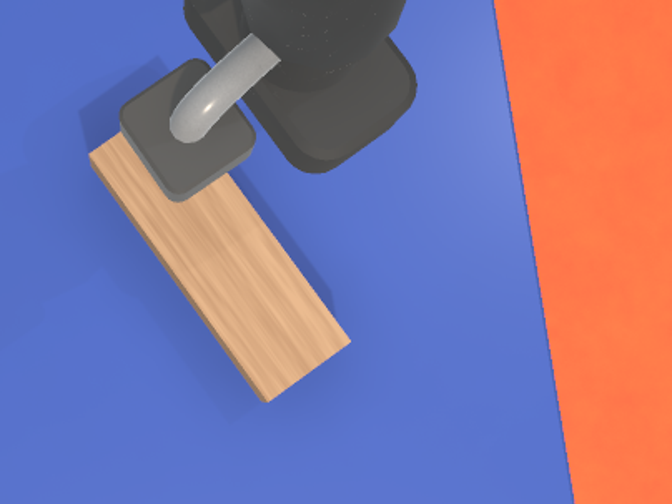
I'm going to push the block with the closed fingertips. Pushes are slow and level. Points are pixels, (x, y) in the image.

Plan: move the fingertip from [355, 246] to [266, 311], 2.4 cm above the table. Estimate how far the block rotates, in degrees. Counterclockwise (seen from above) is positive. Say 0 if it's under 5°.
-17
